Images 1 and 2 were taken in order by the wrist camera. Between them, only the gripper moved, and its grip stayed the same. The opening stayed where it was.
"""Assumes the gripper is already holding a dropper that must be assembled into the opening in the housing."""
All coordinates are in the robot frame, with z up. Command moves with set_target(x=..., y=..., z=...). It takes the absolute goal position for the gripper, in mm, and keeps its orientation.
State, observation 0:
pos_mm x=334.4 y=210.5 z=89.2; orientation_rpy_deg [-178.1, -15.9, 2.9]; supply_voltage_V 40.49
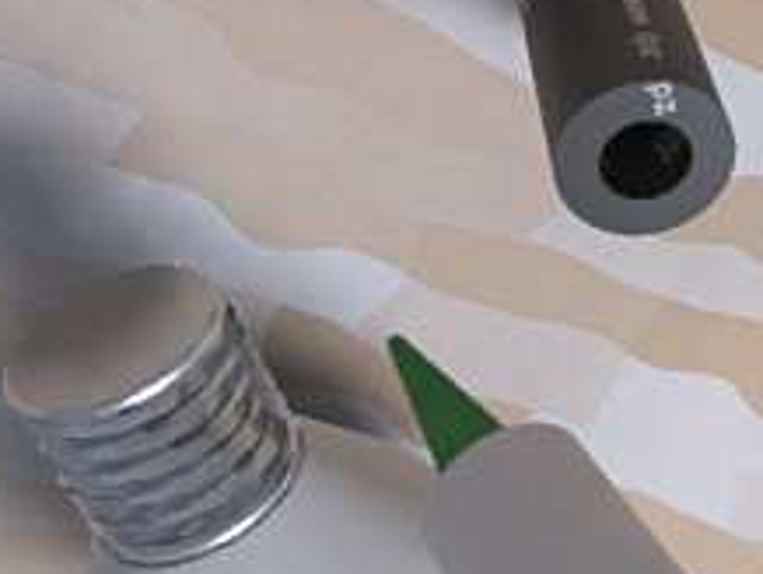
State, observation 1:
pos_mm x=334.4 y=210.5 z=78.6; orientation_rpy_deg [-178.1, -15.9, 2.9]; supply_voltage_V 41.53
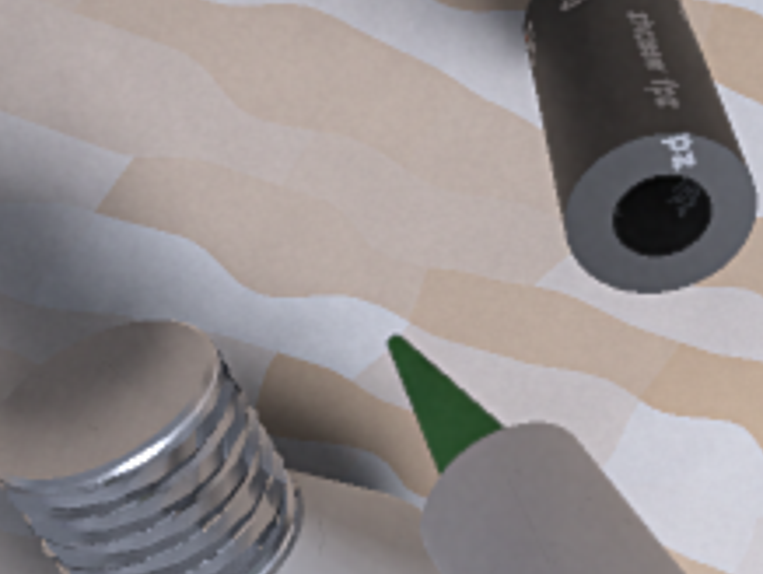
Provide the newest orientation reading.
[-178.1, -15.9, 2.9]
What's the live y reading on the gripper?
210.5
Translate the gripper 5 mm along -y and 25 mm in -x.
set_target(x=309.4, y=205.5, z=78.6)
